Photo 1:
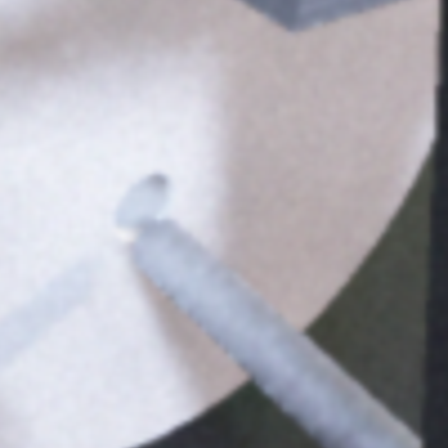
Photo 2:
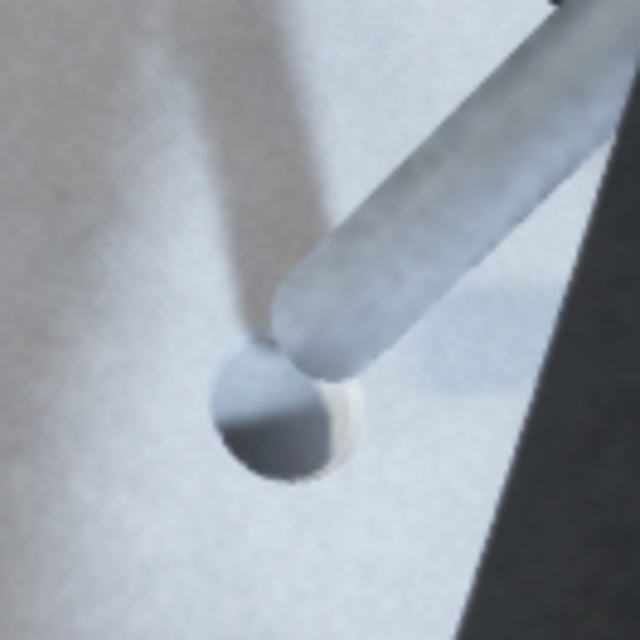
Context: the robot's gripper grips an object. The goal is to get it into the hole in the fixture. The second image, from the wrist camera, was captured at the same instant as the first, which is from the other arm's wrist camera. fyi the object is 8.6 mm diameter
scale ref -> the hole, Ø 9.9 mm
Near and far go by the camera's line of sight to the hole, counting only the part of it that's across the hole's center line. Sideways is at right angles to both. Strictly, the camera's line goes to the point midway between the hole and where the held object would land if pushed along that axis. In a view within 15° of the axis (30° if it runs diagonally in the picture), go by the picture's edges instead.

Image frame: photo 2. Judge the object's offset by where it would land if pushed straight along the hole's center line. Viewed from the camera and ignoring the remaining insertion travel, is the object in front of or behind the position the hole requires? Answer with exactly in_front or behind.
behind
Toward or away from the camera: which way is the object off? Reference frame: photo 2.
Away from the camera
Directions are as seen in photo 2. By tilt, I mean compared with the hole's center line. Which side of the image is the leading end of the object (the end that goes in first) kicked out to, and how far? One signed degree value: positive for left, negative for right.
6°
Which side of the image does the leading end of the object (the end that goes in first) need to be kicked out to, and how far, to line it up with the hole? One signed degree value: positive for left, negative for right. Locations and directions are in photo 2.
-6°
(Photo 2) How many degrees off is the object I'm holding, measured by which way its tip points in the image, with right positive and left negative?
-6°
